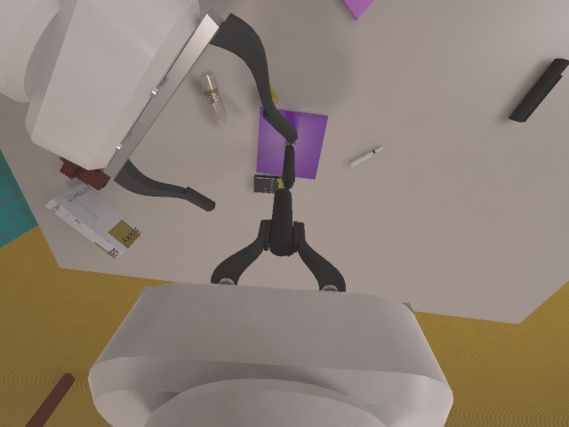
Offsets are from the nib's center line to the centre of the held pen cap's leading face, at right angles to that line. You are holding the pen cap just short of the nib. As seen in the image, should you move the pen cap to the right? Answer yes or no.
Yes
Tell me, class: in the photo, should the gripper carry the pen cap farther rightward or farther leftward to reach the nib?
It should carry it farther rightward.
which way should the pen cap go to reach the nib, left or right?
right
